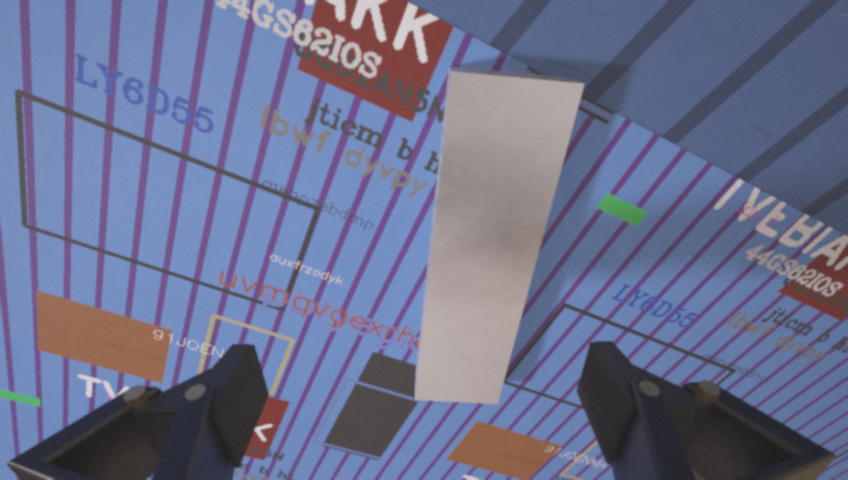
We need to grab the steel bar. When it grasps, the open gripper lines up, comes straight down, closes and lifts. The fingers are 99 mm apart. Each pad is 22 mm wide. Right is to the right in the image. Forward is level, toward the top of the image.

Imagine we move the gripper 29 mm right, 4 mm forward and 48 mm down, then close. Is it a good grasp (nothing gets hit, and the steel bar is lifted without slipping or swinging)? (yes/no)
yes

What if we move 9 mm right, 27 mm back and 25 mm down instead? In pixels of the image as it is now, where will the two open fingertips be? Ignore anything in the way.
[321, 368] and [569, 366]

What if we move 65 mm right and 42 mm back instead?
[466, 450] and [737, 447]
